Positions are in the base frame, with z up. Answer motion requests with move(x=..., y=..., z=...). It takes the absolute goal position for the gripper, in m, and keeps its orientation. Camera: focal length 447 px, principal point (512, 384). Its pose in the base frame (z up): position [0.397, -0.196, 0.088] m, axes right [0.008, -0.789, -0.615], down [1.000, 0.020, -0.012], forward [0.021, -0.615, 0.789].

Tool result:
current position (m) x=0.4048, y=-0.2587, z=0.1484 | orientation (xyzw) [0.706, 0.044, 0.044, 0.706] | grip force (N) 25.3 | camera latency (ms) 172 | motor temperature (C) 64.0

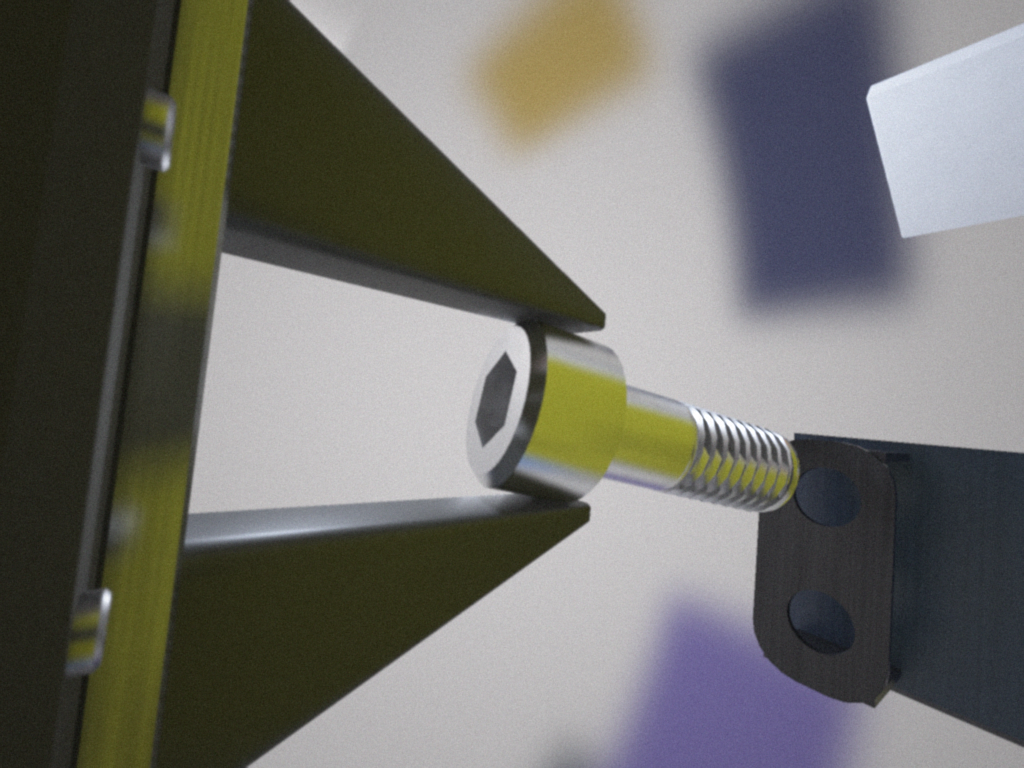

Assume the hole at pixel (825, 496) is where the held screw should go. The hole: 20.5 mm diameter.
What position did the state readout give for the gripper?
x=0.4048, y=-0.2587, z=0.1484

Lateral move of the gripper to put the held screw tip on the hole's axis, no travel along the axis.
move(x=0.4166, y=-0.2572, z=0.1579)

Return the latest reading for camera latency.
172 ms
